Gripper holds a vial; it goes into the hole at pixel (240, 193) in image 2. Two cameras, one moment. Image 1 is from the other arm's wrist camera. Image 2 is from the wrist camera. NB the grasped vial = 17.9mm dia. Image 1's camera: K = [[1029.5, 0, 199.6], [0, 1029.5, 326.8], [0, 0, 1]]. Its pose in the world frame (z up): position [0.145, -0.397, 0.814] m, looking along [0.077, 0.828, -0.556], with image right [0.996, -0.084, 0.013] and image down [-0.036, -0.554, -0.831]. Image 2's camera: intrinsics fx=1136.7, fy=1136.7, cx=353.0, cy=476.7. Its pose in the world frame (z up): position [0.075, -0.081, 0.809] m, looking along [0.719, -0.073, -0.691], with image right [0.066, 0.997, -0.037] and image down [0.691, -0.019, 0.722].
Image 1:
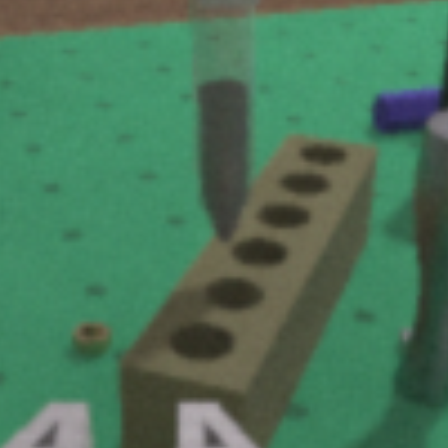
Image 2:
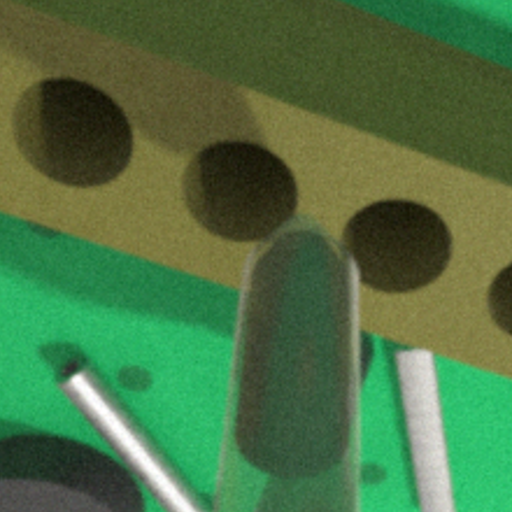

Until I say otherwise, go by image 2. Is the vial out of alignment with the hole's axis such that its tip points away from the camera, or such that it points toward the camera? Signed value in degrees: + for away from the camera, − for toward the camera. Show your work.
If it were straight, the vial would be seen about 34° from end-on
It's seen about 32° from end-on
Its tail end leans 34 - 32 = 2° toward the camera, so its tip points away from the camera
So: +2
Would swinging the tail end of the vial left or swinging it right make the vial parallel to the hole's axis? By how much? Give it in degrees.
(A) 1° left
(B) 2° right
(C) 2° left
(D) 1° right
C
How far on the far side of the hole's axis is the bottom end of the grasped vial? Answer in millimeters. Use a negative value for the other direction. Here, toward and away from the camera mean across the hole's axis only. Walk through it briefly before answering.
Image 2: tip at [304, 224], hole at [240, 193]
Image 1: tip at [225, 241], hole at [232, 293]
Let g be the gap along the axis, d the offset away from image 2's camera, and s the offset to the right in image 2
s ≈ 11.5 mm
In image 2 it looks 2.6 mm out along the axis: 0.55 g + 0.84 d - 0.04 s = 2.6
In image 1 it looks 17.0 mm out along the axis: 0.85 g - 0.06 d + 0.52 s = 17.0
Solving: g = 12.6 mm, d = -4.6 mm
So: -4.6
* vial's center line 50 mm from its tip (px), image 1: [222, 94]
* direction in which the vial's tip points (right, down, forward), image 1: [0.03, 0.85, 0.52]
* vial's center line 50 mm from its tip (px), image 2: [292, 425]
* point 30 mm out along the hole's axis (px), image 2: [219, 298]
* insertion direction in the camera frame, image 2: [0.04, -0.72, 0.69]
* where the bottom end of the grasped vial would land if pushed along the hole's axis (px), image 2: [308, 183]
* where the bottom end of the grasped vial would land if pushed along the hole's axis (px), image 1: [224, 274]
